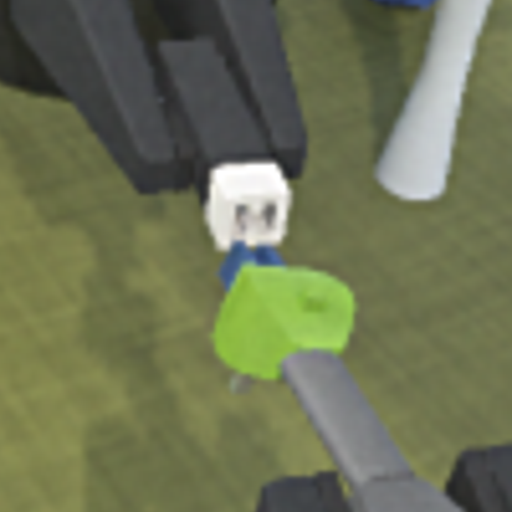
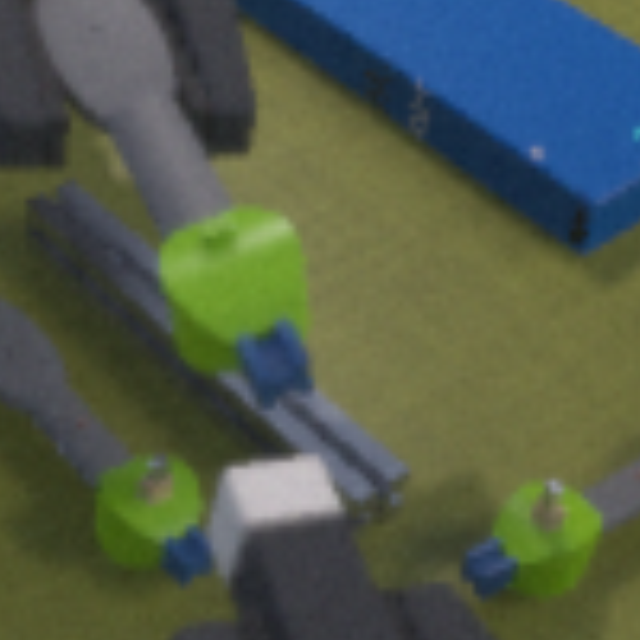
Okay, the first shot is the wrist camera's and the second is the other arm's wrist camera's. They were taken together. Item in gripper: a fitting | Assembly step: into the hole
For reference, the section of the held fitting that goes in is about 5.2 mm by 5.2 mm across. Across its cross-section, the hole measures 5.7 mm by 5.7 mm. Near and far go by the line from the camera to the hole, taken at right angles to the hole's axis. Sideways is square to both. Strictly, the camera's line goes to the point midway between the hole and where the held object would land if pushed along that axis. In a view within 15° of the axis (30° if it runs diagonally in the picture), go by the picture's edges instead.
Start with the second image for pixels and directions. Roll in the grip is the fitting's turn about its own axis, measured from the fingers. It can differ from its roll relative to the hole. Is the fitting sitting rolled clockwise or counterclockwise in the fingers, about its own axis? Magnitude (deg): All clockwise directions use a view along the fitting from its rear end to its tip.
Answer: Unclear from this view: probably between 43.0 degrees clockwise and 10.0 degrees clockwise. I'd look again from closer, or from another side.

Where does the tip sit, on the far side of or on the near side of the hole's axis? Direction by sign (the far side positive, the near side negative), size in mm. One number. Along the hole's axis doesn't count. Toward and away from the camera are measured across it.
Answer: -1

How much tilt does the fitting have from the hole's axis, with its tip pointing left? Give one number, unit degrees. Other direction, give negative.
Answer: -2.7

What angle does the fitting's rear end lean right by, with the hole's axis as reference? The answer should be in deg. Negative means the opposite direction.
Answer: -2.7

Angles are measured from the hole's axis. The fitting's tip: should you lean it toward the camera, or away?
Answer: toward

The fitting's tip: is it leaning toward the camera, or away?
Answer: away

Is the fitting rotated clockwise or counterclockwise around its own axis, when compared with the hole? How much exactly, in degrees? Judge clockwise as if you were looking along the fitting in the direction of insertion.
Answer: Hard to tell from this view: probably between 24.0 degrees clockwise and 9.0 degrees counterclockwise. I'd look again from closer, or from another side.

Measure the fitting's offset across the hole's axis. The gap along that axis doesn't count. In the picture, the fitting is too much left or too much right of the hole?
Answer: Too much right

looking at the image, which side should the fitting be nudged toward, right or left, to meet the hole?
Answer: left

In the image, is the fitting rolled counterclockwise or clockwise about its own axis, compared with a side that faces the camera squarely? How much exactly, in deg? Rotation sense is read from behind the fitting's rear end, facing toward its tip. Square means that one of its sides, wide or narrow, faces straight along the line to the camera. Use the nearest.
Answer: Can't tell exactly from this view: somewhere between 16.0 degrees clockwise and 26.0 degrees counterclockwise. I'd look again from closer, or from another side.

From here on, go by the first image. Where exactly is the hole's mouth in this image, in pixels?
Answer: (254, 220)

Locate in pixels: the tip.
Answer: (243, 257)

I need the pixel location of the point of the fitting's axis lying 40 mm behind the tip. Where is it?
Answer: (384, 484)

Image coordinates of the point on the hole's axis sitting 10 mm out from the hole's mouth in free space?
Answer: (276, 270)

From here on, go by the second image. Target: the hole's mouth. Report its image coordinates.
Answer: (263, 497)

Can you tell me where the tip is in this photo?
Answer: (286, 386)

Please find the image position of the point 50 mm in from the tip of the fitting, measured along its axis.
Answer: (111, 62)

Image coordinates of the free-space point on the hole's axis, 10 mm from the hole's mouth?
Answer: (230, 417)

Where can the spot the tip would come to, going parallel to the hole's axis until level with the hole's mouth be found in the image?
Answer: (321, 465)

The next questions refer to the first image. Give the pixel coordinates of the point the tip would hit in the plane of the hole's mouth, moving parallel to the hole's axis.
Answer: (221, 206)

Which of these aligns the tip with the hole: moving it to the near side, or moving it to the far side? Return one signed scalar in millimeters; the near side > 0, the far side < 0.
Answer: -5

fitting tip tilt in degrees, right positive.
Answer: -5.9
